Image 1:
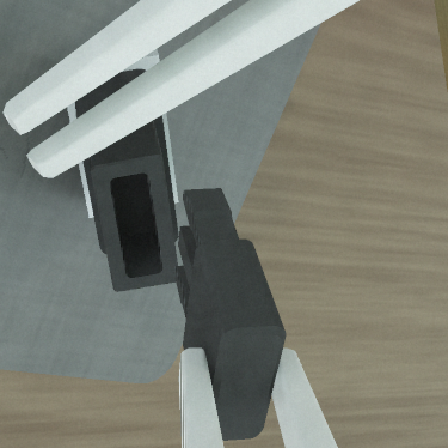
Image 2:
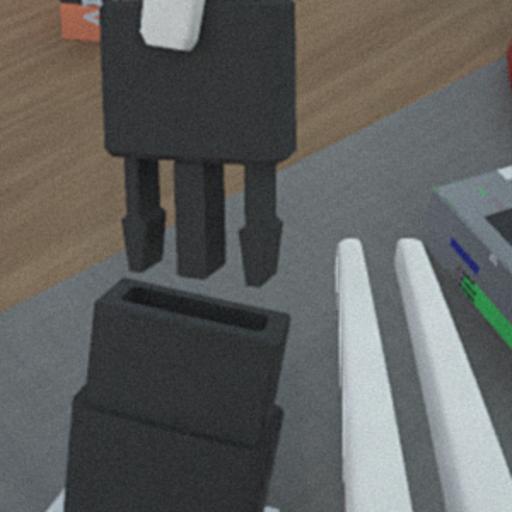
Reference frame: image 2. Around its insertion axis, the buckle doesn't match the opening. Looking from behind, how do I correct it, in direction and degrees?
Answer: Counter-clockwise by 10°
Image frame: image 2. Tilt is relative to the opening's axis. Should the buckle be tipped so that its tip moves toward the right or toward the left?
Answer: Its tip should move toward the left.
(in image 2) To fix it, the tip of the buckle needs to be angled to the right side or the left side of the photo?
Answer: It needs to be angled to the left side.
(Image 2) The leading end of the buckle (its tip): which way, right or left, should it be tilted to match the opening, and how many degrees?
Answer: Left, 10°
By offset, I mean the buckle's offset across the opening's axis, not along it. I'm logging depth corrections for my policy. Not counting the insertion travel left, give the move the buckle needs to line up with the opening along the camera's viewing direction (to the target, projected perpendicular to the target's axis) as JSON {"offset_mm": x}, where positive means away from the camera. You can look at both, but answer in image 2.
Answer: {"offset_mm": 11}
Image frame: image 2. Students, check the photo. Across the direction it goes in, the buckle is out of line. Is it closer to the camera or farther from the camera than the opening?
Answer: Closer
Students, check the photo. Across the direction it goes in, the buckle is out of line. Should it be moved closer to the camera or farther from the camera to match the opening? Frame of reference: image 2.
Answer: Farther
